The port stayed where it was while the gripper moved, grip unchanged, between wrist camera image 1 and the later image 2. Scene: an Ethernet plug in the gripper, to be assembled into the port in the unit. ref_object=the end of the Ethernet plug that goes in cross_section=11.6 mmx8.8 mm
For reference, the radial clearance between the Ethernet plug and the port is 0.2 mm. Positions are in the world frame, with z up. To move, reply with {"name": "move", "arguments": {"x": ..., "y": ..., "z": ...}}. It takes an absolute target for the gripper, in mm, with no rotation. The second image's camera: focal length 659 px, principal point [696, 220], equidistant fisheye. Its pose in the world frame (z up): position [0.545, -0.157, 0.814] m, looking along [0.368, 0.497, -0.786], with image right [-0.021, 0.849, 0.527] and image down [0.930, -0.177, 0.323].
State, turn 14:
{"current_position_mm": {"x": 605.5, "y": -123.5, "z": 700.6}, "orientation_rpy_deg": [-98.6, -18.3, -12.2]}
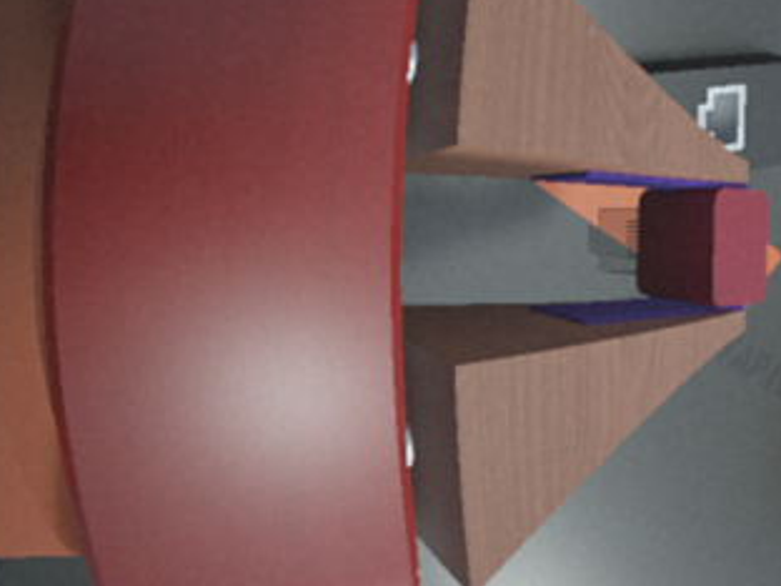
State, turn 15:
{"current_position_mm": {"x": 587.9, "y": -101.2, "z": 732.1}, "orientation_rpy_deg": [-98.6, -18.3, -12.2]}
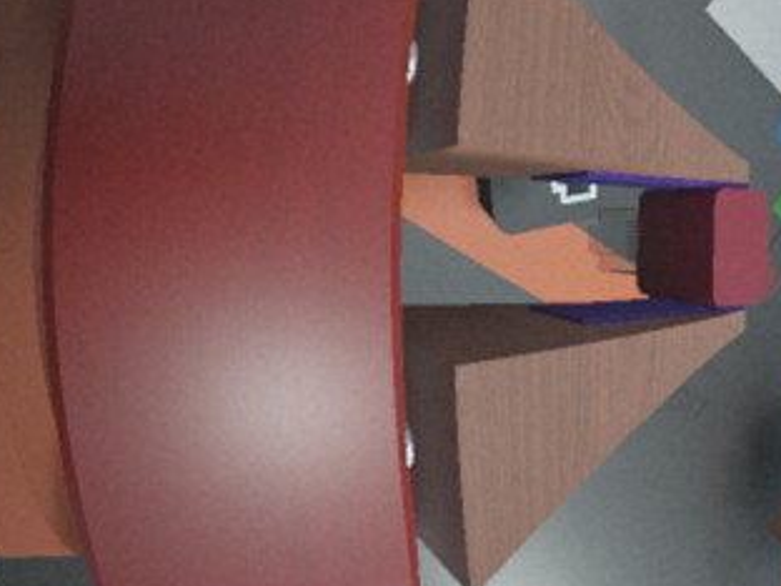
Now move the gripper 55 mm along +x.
{"name": "move", "arguments": {"x": 642.9, "y": -101.2, "z": 732.1}}

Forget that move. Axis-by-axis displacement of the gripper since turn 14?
{"x": -17.6, "y": 22.3, "z": 31.5}

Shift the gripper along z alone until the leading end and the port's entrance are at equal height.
{"name": "move", "arguments": {"x": 587.9, "y": -101.2, "z": 690.7}}
